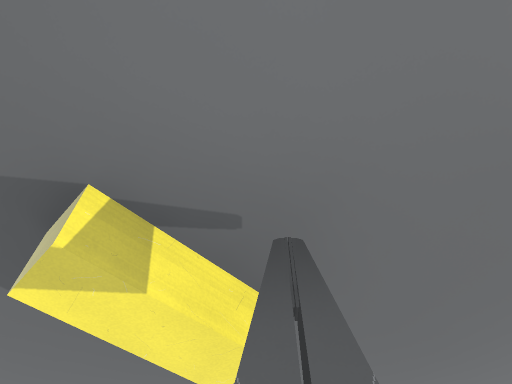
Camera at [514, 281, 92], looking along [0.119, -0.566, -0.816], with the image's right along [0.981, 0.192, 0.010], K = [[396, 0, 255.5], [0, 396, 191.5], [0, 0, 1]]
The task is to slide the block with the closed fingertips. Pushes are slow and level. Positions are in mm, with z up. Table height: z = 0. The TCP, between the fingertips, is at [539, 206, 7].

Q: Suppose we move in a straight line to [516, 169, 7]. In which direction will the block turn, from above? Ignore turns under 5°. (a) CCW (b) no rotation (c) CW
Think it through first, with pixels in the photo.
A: The push goes from [287, 243] to [197, 314].
In the photo, it goes mostly left.
The center of mass is at [158, 296]. Projected to the push's height, it's at [160, 285].
The push's line passes below the center of mass.
Pushing left, below the center of mass, turns it clockwise.
Answer: c

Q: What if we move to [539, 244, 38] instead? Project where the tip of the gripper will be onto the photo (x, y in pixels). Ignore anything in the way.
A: [353, 205]
